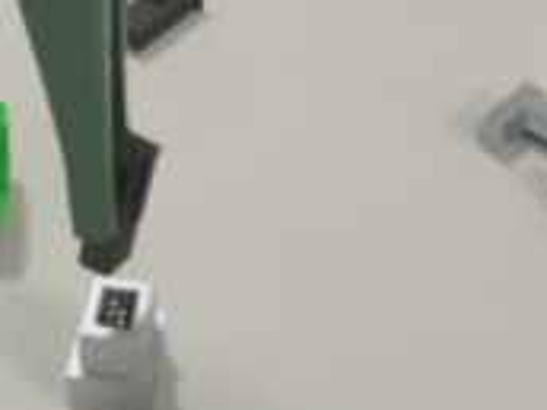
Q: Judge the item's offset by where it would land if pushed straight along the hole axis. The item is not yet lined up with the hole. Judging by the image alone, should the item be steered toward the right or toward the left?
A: Toward the right

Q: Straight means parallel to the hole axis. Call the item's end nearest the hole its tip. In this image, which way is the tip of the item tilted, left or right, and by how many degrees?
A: Left, 12 degrees

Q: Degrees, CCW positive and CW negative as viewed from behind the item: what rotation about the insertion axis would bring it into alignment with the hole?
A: 21°

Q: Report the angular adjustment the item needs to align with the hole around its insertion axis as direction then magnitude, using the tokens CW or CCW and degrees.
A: CCW 21

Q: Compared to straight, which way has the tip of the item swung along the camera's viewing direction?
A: Toward the camera

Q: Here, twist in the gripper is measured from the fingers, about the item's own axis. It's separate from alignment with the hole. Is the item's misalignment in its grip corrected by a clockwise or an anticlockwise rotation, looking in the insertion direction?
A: Anticlockwise
